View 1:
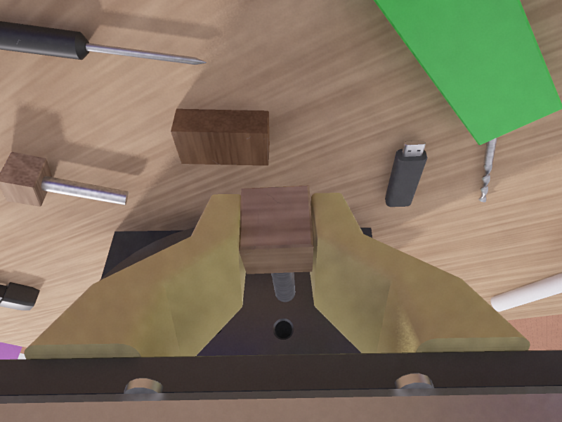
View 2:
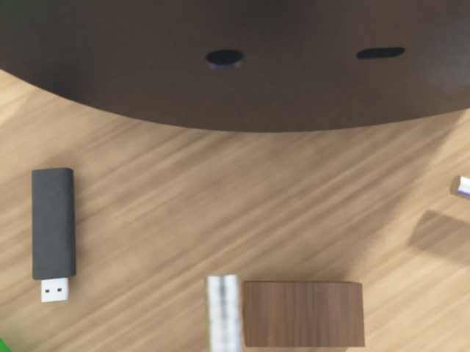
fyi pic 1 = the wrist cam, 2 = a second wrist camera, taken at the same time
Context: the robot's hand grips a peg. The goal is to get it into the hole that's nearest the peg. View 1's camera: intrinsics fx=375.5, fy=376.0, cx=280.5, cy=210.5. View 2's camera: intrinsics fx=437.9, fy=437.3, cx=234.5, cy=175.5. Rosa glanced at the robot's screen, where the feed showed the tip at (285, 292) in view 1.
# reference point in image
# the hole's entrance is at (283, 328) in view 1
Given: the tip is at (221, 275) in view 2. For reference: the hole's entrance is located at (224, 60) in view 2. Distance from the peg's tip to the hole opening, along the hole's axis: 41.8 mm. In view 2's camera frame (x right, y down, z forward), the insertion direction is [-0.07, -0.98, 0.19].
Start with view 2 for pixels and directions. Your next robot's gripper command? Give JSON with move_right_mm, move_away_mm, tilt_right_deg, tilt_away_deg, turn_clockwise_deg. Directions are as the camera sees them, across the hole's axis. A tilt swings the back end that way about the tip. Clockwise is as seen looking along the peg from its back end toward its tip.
{"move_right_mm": 3.2, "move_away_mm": -1.0, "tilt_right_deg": 1, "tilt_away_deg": 0, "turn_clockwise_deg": 0}
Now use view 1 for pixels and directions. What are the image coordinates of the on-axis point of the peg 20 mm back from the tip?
(282, 268)
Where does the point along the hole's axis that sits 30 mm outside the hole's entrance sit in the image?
(278, 306)
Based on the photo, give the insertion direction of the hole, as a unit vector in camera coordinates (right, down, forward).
[0.07, 0.53, 0.84]
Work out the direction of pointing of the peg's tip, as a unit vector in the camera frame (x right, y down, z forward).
[0.05, 0.53, 0.85]
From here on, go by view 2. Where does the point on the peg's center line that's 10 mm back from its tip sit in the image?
(224, 332)
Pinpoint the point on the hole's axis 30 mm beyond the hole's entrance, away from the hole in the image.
(235, 209)
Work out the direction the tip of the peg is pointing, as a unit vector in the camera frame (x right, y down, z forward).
[-0.06, -0.98, 0.20]
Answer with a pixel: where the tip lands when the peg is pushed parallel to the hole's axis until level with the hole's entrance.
(208, 63)
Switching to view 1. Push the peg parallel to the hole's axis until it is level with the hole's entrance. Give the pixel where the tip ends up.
(290, 326)
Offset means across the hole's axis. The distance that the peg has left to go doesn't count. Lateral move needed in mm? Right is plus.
-3.3 mm
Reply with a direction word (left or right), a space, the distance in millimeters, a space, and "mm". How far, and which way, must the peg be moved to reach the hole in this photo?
left 3.3 mm
